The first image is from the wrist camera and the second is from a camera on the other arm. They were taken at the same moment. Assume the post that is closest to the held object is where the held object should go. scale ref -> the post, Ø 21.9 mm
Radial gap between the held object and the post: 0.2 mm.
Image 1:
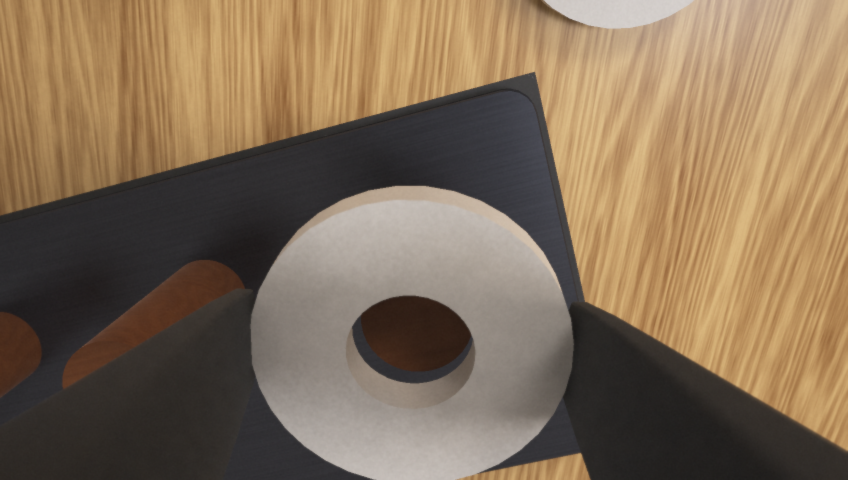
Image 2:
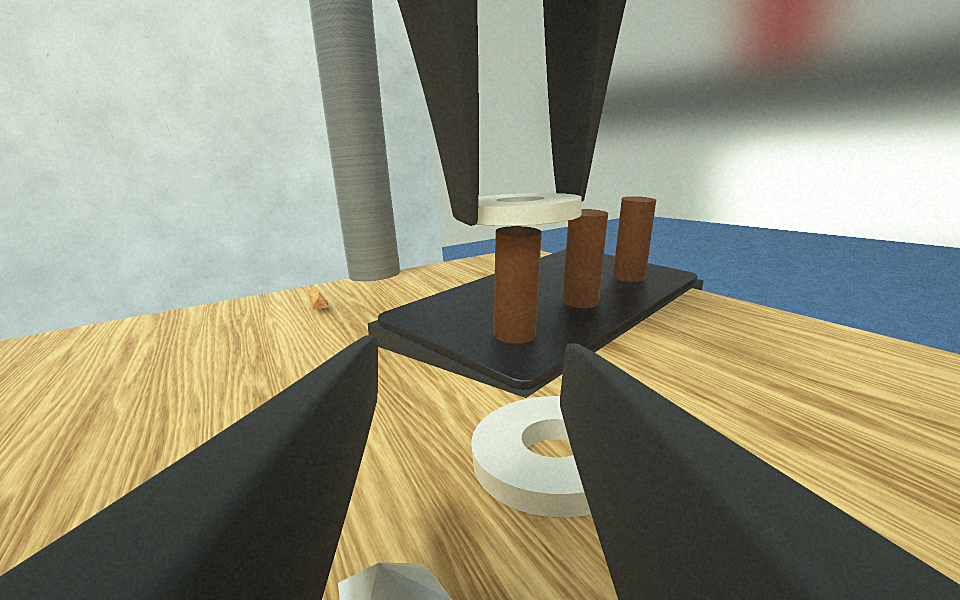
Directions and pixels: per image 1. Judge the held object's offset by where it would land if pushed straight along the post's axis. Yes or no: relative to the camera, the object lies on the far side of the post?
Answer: No

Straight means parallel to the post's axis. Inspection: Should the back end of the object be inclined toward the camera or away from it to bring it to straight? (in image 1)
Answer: The back end should be inclined 5° toward the camera.
